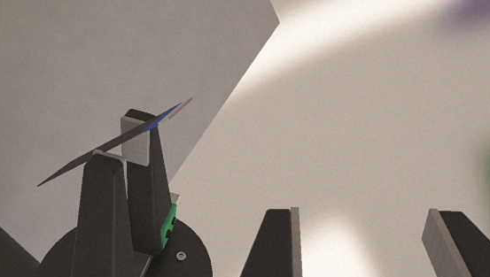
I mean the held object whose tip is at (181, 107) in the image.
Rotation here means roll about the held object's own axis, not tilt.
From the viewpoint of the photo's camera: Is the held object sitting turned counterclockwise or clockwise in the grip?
clockwise
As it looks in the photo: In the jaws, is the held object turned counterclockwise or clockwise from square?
clockwise
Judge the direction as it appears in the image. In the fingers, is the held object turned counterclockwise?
no
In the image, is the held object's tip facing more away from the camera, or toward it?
toward
